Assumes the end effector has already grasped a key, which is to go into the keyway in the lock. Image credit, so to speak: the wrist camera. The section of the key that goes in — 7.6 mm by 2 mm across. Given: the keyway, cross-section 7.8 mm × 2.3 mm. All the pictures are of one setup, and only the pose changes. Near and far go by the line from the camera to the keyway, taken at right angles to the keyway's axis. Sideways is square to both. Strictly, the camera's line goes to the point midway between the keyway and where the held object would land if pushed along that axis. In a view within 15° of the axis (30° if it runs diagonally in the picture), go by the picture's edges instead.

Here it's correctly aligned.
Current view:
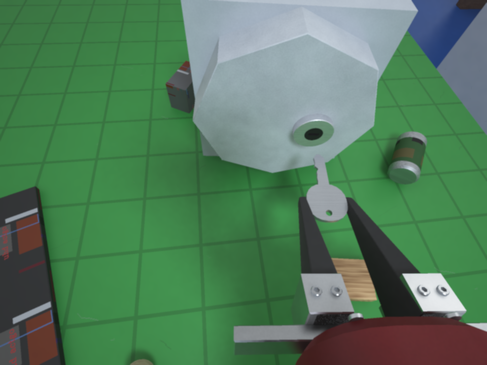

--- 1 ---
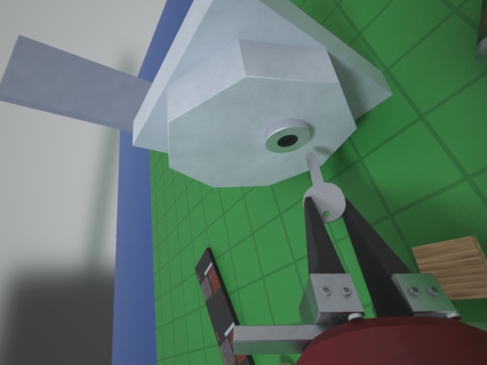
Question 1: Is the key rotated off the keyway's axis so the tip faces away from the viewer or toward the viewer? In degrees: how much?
0 deg
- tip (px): (309, 153)

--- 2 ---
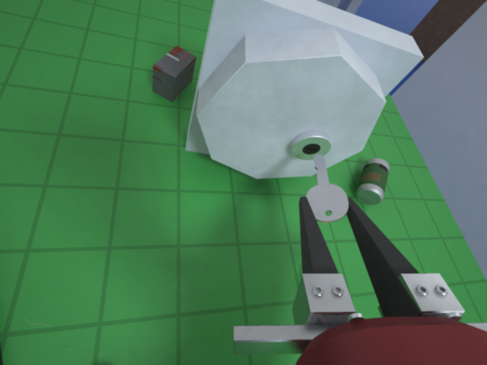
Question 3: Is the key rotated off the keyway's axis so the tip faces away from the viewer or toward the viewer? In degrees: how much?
0 deg
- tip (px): (317, 155)

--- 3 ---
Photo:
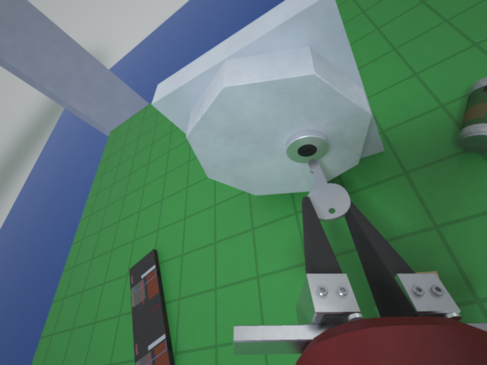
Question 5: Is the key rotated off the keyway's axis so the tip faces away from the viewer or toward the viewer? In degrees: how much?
away, 4 deg
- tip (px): (311, 160)

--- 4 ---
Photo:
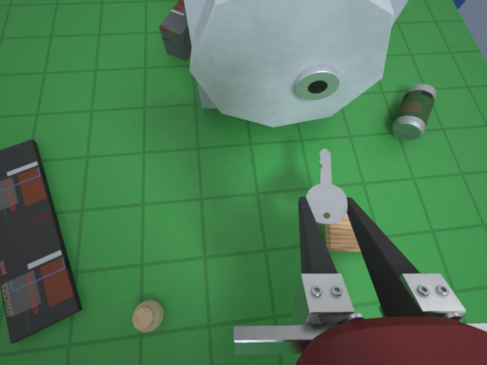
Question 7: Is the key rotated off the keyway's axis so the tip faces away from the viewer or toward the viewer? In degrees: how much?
toward, 4 deg
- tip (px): (324, 149)

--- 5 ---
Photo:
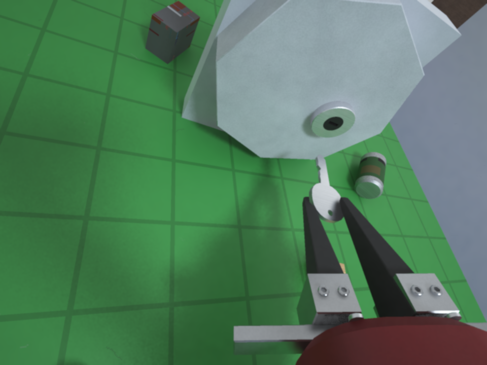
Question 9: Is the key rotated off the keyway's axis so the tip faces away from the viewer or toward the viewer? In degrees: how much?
away, 1 deg
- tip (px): (319, 155)
